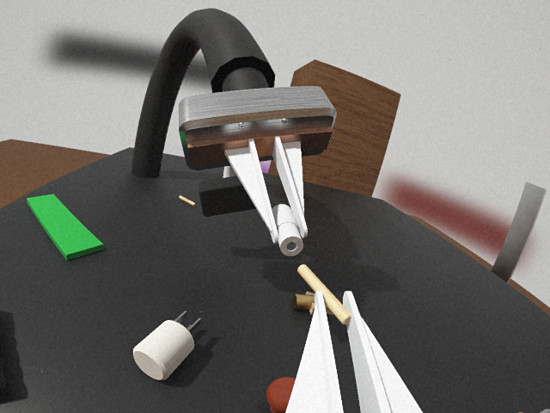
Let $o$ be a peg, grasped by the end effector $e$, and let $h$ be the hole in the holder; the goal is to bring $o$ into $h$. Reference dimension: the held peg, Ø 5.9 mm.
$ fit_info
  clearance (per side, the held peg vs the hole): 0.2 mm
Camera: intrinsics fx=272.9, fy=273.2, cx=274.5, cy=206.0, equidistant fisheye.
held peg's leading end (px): [301, 268]
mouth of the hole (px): [291, 246]
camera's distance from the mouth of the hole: 17.0 cm
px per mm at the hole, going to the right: 1.6
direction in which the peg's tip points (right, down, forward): [-0.42, -0.40, 0.82]
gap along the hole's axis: 24 mm
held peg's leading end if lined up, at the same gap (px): [299, 269]
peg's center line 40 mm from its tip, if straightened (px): [320, 322]
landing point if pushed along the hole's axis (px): [293, 245]
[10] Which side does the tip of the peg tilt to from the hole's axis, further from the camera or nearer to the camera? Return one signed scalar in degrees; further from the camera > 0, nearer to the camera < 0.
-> -6.6
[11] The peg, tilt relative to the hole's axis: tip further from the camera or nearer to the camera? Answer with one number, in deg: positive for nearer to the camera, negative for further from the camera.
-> 6.6
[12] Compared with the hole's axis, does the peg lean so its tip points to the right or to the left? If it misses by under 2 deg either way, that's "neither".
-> left
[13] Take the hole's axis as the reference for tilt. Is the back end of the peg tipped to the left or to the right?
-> right
